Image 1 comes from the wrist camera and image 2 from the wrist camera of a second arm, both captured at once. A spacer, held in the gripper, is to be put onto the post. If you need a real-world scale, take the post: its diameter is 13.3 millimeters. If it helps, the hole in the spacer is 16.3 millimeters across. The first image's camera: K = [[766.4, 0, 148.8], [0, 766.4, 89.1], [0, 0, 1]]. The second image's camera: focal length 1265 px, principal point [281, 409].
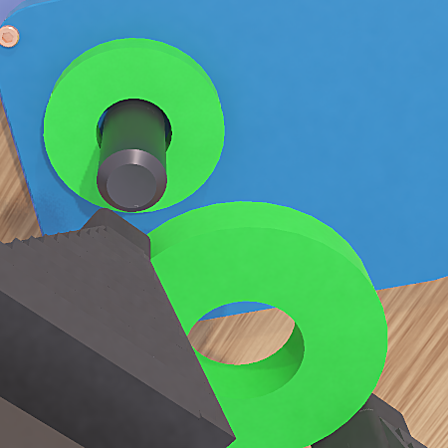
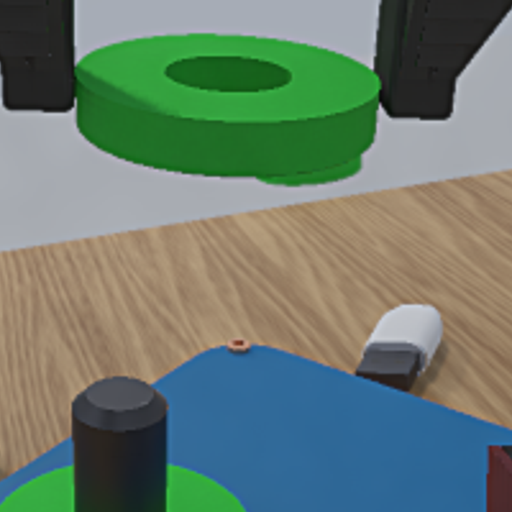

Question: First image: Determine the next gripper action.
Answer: Shift the spacer 15.9 mm to the left and 3.6 mm toward the viewer. Then push it straight on.
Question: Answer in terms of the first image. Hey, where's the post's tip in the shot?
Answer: [131, 186]
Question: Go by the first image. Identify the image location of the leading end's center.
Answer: [238, 319]
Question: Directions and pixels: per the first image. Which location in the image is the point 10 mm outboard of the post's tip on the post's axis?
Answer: [130, 213]
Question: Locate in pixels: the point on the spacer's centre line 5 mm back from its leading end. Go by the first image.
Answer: [242, 342]
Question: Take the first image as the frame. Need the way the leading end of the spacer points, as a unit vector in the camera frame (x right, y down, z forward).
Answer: [0.00, -0.36, 0.93]
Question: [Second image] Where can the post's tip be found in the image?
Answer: [120, 393]
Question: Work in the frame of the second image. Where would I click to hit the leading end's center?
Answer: [226, 125]
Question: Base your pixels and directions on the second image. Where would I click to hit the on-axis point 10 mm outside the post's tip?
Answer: [119, 328]
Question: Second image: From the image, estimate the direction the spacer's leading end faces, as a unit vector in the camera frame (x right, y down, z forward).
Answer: [-0.06, 0.86, 0.51]
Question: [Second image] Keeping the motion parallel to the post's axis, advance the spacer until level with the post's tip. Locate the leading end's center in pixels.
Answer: [217, 363]
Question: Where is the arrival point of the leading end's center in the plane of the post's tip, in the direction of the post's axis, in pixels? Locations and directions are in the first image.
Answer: [218, 198]
